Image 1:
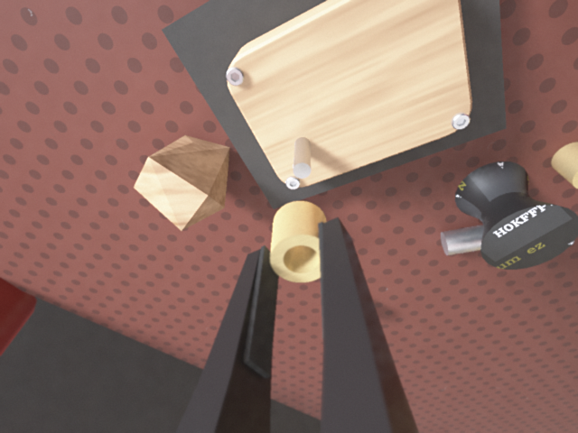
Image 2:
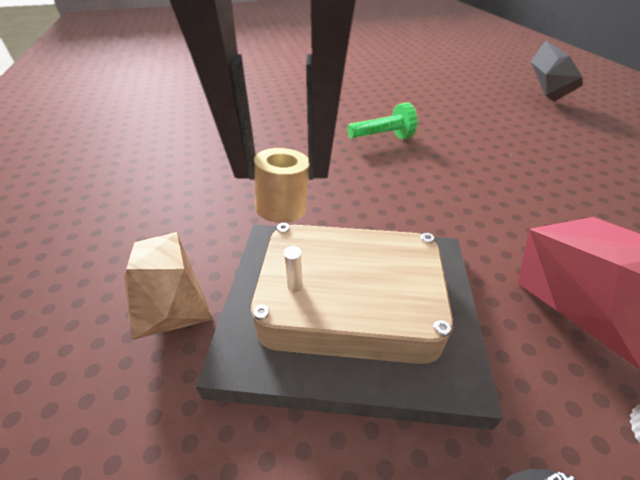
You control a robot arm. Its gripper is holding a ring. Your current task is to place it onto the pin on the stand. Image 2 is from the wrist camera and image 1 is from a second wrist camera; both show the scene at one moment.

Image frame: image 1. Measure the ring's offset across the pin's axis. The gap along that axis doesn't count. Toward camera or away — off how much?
4 mm away from the camera.

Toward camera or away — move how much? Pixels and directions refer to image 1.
4 mm toward the camera.

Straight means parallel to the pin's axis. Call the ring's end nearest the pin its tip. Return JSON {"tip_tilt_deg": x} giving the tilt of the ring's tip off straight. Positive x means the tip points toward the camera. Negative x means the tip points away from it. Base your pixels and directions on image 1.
{"tip_tilt_deg": -7}

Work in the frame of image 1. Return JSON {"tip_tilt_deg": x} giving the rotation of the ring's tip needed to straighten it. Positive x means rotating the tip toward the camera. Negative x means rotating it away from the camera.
{"tip_tilt_deg": 7}

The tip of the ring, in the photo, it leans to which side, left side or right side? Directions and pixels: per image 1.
left
